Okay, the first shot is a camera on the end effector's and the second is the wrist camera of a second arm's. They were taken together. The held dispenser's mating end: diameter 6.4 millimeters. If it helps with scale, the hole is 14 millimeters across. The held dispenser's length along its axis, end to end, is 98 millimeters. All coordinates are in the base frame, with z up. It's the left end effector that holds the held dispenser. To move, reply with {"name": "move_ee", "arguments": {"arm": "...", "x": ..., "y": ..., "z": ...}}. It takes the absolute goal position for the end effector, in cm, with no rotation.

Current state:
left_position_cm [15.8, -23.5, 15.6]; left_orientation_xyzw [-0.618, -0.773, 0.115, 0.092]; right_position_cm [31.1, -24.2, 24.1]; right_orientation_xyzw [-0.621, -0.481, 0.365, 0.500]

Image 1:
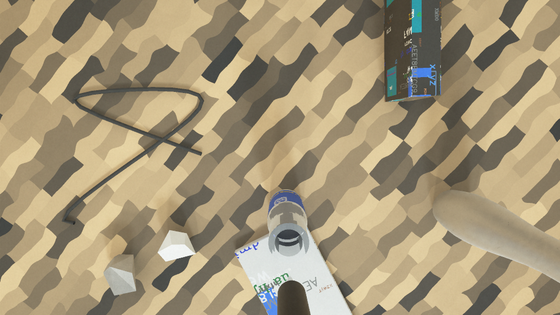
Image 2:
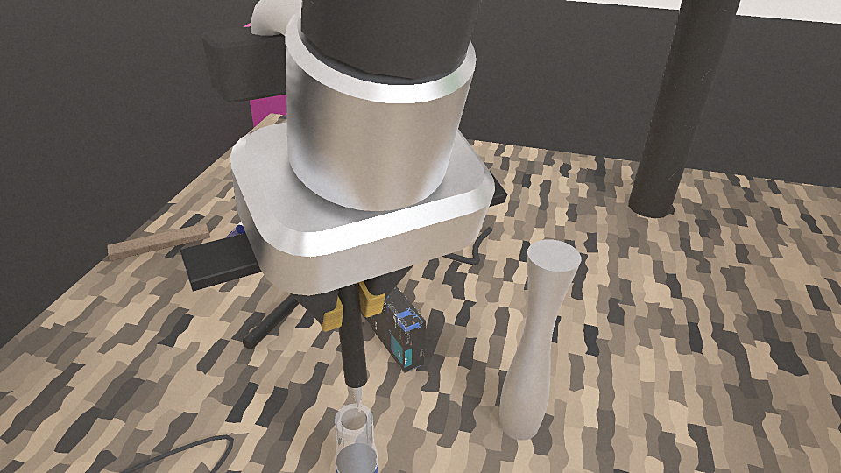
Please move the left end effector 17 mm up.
{"name": "move_ee", "arguments": {"arm": "left", "x": 15.8, "y": -23.5, "z": 17.3}}
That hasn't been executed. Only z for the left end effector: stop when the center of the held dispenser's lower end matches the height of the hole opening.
{"name": "move_ee", "arguments": {"arm": "left", "x": 15.8, "y": -23.5, "z": 13.8}}
